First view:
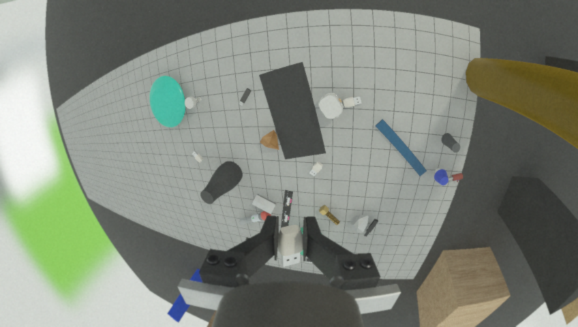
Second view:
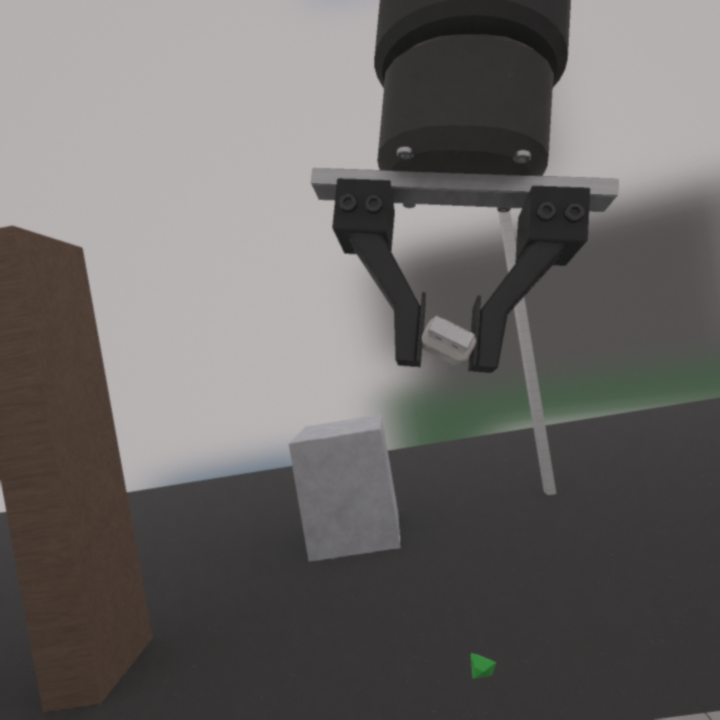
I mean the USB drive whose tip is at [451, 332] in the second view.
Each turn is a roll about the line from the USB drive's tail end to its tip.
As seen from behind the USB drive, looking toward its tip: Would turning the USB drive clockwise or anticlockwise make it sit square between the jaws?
Clockwise
